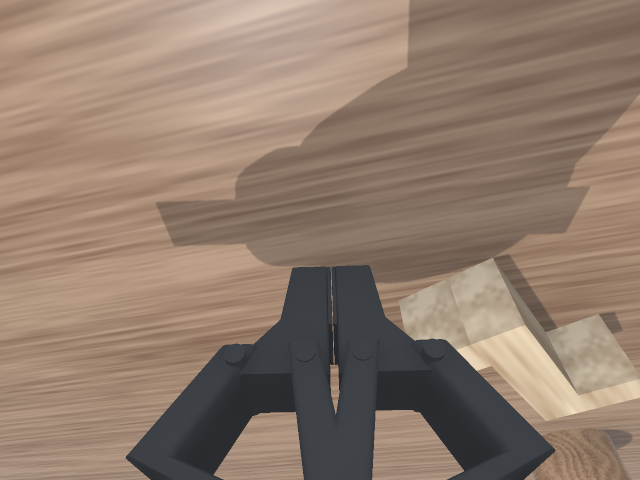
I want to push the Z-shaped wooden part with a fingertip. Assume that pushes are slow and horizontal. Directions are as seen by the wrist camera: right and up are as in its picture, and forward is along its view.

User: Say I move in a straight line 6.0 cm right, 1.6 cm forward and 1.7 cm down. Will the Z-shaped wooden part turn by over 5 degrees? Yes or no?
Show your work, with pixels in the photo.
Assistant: The push goes from (331, 289) to (511, 334).
In the photo, it goes mostly right.
The center of mass is at (521, 347). Projected to the push's height, it's at (532, 371).
The push's line passes above the center of mass.
Pushing right, above the center of mass, turns it clockwise.
Answer: Yes

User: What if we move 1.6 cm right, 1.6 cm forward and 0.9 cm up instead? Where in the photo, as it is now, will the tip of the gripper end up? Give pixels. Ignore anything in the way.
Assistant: (377, 256)

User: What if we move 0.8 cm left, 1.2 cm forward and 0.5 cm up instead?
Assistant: (305, 270)
